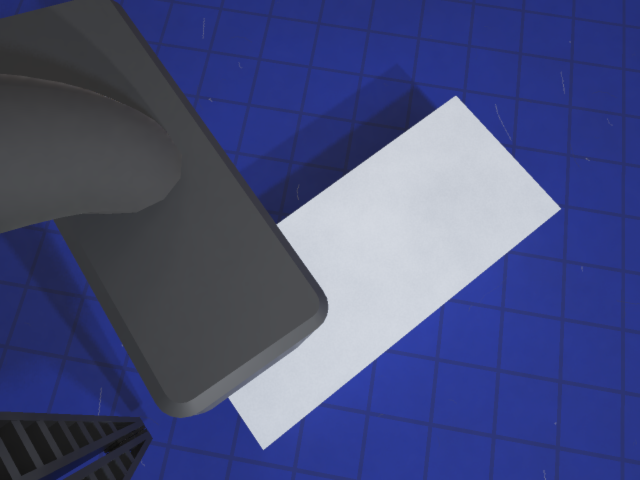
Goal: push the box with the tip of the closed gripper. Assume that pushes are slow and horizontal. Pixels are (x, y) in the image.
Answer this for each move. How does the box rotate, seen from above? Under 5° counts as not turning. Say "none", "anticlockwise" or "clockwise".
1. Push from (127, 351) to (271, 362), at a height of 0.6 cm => anticlockwise
